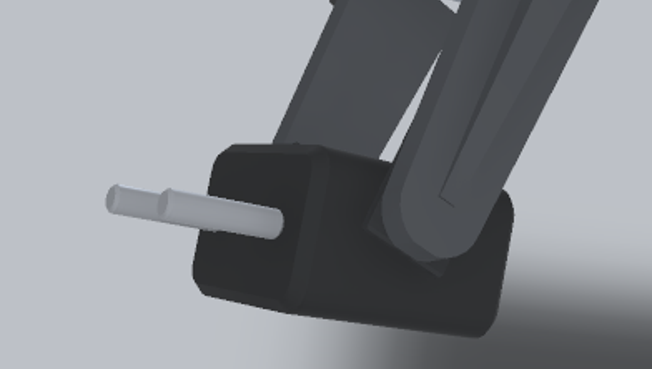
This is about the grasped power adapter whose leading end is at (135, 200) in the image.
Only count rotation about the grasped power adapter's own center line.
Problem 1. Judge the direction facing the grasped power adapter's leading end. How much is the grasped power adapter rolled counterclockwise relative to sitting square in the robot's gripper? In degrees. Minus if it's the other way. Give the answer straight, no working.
-11
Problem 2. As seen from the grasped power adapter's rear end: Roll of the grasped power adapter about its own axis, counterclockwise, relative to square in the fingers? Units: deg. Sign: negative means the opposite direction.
11
